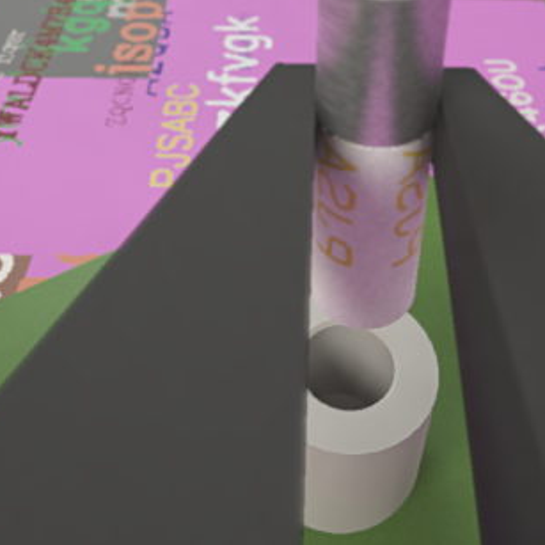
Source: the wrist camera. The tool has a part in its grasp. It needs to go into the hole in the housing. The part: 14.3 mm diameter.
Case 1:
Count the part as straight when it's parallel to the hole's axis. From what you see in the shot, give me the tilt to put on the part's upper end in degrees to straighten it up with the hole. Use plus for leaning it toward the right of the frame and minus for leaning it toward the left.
2°
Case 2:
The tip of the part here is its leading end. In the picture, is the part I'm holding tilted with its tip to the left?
No
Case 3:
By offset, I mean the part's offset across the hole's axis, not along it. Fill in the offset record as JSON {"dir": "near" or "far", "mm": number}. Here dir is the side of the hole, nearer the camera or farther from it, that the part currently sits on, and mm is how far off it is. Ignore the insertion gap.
{"dir": "near", "mm": 8}
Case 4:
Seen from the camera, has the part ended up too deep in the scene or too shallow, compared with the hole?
Too shallow
